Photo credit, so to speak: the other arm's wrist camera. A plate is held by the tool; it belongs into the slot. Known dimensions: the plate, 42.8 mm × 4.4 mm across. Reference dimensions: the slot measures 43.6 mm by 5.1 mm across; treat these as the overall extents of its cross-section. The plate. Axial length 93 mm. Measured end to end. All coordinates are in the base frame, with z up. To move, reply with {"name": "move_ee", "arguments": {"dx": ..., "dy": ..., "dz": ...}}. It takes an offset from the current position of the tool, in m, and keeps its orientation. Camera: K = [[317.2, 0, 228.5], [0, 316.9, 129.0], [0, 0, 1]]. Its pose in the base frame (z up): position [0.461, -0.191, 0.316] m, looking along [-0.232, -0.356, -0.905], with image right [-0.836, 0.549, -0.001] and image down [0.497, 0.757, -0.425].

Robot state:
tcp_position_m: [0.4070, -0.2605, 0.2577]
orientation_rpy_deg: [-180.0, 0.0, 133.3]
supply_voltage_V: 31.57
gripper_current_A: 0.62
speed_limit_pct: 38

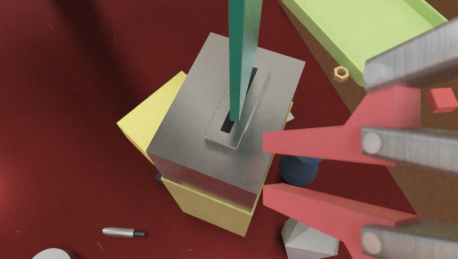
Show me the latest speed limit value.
38%
